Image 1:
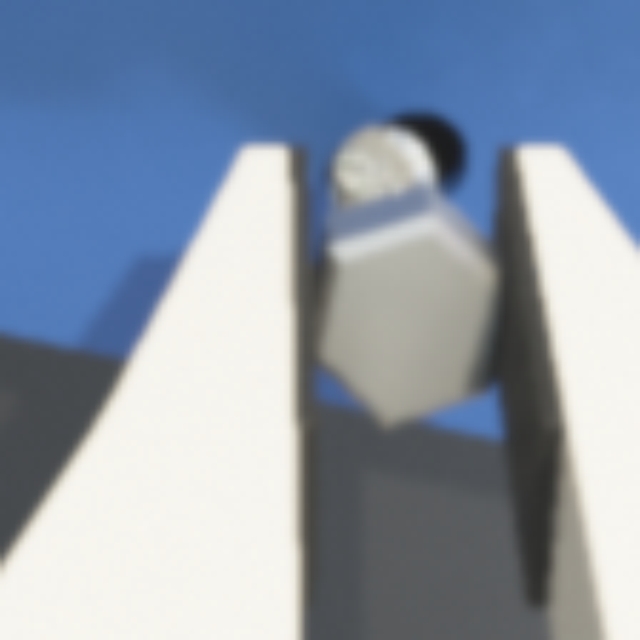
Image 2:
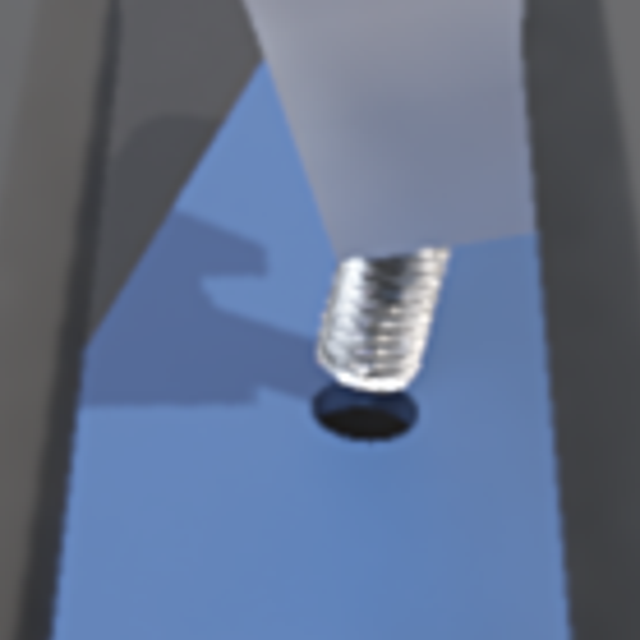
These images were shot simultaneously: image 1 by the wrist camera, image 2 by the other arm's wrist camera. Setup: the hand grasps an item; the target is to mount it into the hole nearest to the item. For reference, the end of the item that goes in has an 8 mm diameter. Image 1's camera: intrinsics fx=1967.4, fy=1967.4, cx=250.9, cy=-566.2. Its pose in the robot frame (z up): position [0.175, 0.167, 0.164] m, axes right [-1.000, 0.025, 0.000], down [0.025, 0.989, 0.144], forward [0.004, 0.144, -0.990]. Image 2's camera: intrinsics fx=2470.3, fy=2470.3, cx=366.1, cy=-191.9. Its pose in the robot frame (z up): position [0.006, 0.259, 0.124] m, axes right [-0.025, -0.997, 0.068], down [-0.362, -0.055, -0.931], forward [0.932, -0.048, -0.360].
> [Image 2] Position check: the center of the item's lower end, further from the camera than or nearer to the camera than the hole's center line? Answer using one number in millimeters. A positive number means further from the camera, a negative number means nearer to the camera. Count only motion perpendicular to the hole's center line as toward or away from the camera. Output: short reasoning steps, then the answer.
Image 2: tip at [364, 361], hole at [364, 410]
Image 1: tip at [380, 174], hole at [418, 158]
Let g be the gap along the axis, d the offset away from image 2's camera, and s the offset to the right in image 2
s ≈ -0.3 mm
In image 2 it looks 3.6 mm out along the axis: 0.82 g + 0.57 d = 3.6
In image 1 it looks -3.2 mm across the axis (right is positive): -0.98 d + 0.21 s = -3.2
Solving: g = 2.2 mm, d = 3.2 mm
Final answer: +3.2
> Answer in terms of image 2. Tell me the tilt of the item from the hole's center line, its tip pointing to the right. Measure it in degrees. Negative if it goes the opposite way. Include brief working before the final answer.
Tip at [364, 361]
10 mm back along its center line: [395, 251]
If it were straight, that would be at [373, 247]
The difference has a component of 21.5 px to the right
At about 13.34 px/mm, that's 21.5 / 13.34 = 1.6 mm
Its rear end leans asin(1.6 / 10) = 9° that way, so its tip points to the left
Final answer: -9
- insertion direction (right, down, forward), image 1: [0.00, -0.14, 0.99]
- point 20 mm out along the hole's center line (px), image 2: [383, 177]
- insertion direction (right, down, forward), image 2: [-0.07, 0.93, 0.36]
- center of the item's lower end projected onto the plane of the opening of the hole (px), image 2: [362, 385]
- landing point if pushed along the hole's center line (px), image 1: [378, 160]
